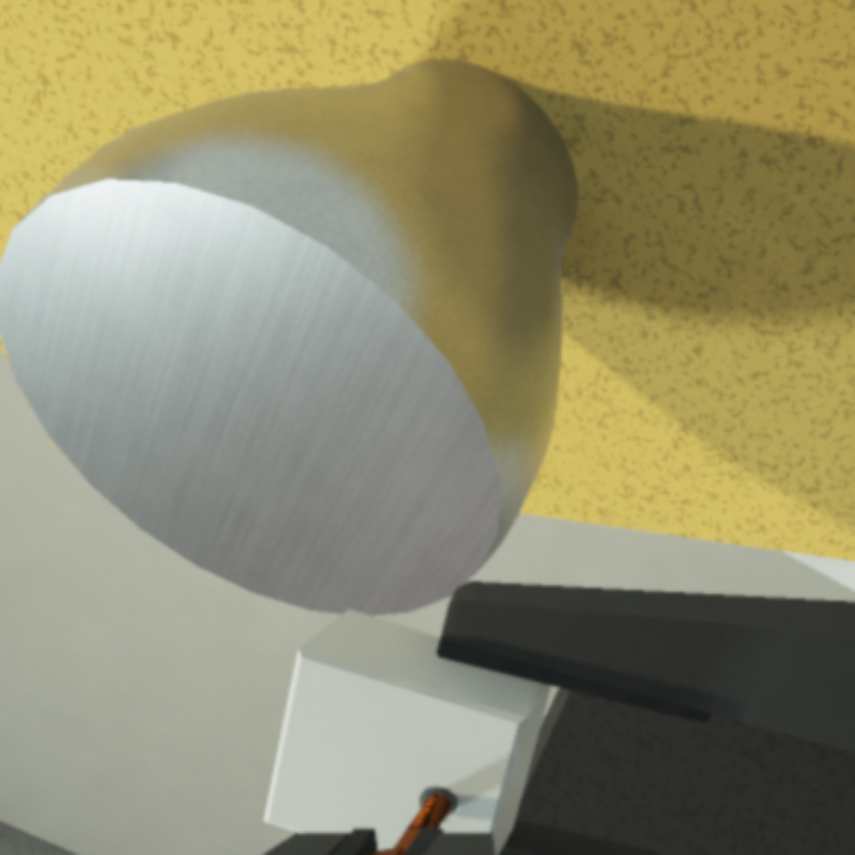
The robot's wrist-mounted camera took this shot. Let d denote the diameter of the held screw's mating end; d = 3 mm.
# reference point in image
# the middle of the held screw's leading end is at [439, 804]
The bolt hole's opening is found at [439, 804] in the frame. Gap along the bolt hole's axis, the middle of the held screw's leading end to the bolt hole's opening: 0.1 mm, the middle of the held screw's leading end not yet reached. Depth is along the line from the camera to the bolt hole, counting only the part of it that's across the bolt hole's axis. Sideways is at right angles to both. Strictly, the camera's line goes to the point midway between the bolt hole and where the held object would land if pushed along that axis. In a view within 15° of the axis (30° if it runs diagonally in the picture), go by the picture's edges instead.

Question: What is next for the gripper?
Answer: It's lined up and straight, so slide it straight in.
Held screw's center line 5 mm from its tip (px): [425, 824]
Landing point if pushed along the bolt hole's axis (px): [439, 804]
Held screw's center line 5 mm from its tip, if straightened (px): [425, 824]
